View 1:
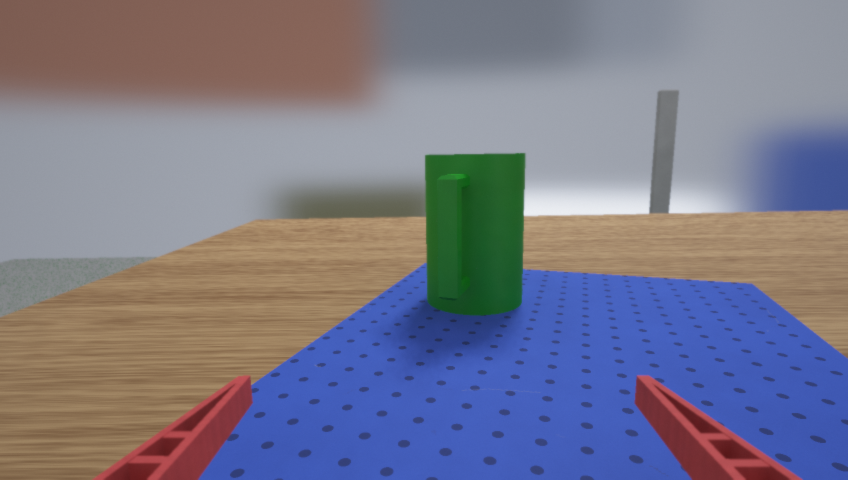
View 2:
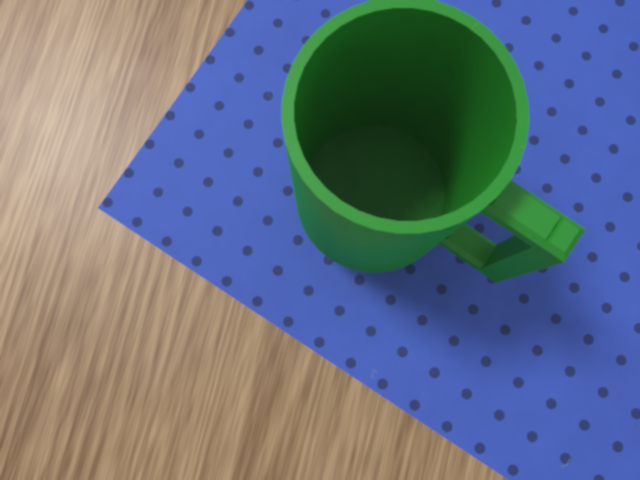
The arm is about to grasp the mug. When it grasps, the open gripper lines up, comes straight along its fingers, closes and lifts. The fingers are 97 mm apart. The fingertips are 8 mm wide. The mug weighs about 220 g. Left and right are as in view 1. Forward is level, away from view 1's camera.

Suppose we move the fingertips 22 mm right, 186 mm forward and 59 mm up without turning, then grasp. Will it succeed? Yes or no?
No

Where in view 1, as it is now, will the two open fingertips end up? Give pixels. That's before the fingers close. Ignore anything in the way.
(387, 154) and (542, 152)
